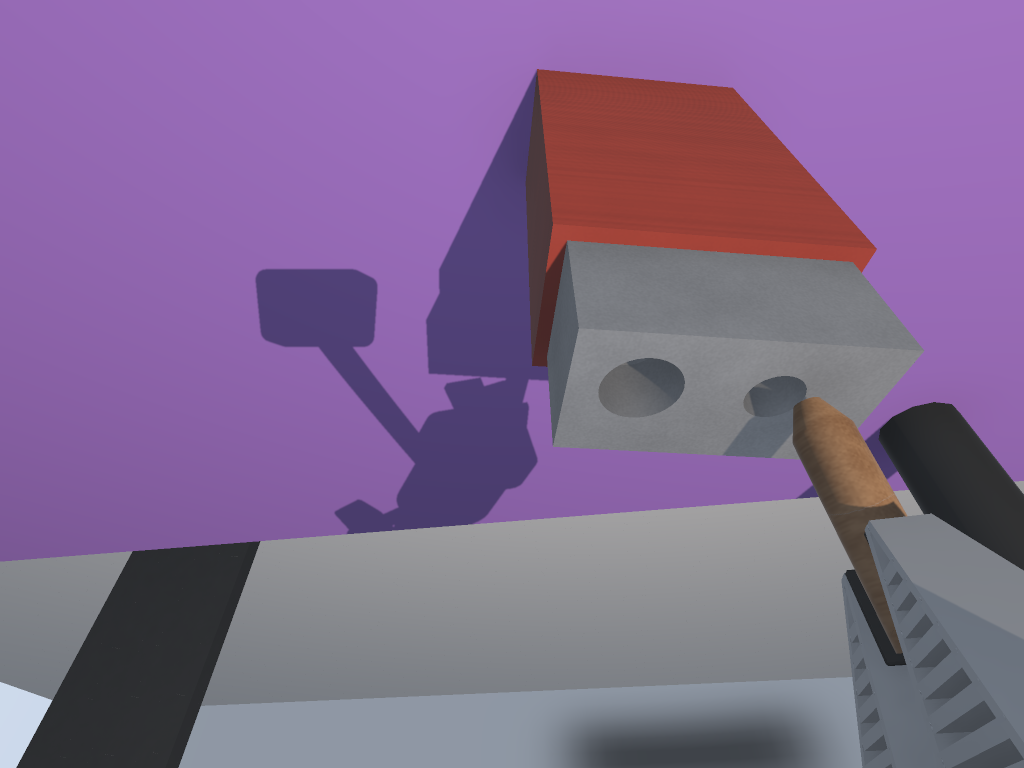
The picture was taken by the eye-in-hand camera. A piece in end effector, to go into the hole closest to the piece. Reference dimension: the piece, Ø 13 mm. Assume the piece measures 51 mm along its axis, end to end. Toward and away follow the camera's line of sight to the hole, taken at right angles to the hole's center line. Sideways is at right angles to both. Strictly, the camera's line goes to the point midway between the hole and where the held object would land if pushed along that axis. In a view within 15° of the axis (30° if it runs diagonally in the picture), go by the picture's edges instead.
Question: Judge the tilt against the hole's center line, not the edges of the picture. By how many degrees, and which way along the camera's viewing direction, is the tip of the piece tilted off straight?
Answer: 17° toward the camera
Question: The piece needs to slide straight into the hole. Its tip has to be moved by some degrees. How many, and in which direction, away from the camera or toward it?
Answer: 17 degrees, away from the camera.
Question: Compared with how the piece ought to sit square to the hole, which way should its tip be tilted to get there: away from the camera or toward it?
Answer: Away from the camera
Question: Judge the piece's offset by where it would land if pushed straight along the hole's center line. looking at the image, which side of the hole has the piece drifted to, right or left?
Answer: right
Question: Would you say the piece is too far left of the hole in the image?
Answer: No
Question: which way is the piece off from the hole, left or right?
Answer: right
